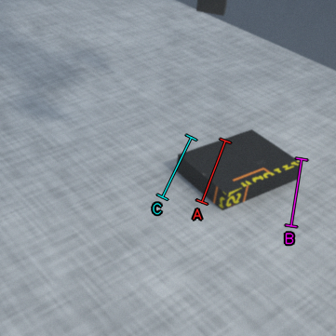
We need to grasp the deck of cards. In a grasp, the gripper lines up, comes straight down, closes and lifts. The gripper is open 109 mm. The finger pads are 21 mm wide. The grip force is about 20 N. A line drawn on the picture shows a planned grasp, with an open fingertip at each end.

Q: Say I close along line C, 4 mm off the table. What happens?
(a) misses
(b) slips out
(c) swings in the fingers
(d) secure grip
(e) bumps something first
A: b
